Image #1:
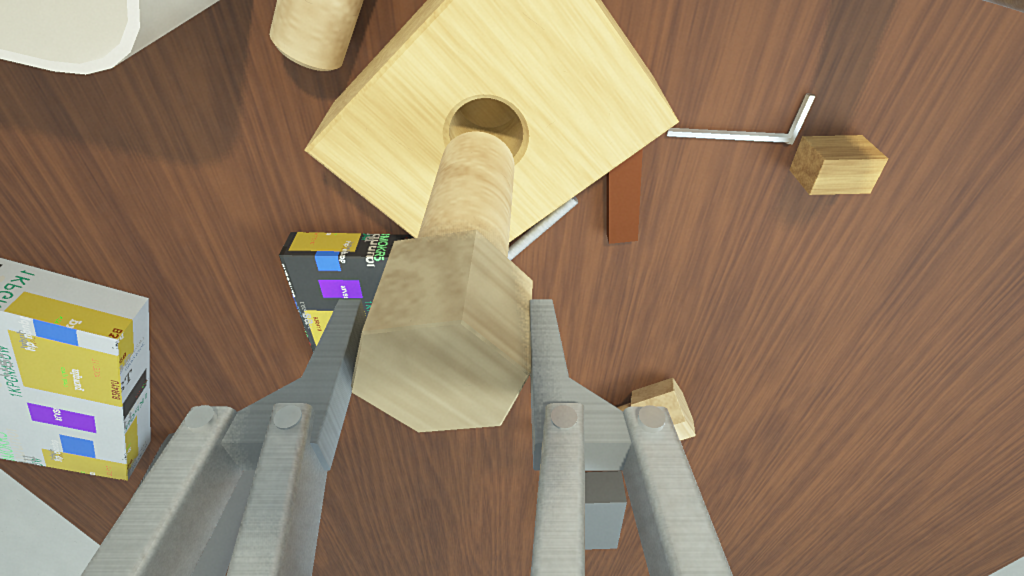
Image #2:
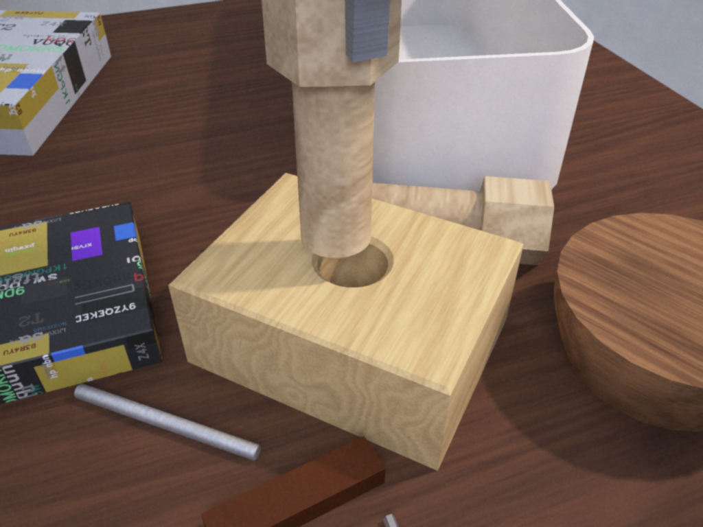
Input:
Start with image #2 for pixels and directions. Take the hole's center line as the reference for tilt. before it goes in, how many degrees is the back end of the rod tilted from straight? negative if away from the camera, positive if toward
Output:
-2.9°
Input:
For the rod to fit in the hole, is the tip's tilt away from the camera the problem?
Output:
No
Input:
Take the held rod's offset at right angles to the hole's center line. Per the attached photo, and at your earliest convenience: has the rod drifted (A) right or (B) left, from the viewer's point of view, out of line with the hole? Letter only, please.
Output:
B
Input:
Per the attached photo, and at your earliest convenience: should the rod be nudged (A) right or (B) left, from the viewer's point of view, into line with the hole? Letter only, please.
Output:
A
